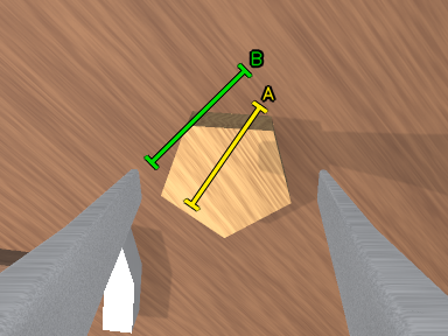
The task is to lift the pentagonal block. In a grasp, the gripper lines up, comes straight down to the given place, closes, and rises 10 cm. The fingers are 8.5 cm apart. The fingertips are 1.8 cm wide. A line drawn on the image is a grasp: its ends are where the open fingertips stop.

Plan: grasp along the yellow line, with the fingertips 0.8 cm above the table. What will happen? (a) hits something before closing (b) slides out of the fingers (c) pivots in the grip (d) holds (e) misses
d
